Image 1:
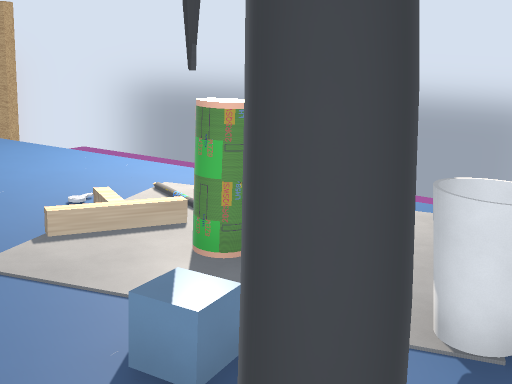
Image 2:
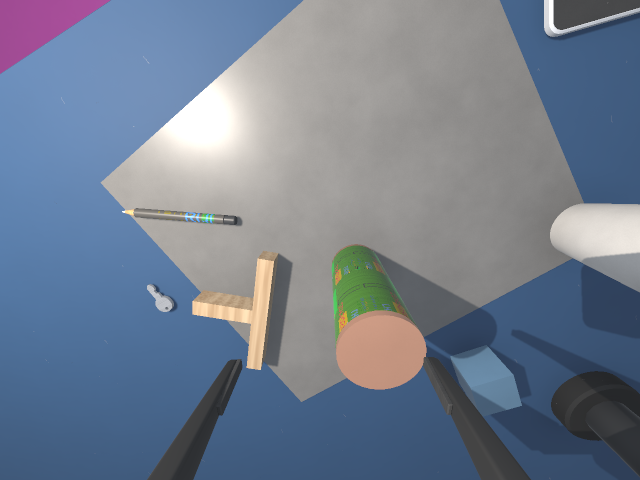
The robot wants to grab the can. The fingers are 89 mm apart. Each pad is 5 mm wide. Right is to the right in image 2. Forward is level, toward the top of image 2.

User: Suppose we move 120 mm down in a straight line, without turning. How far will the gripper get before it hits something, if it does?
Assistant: About 22 mm
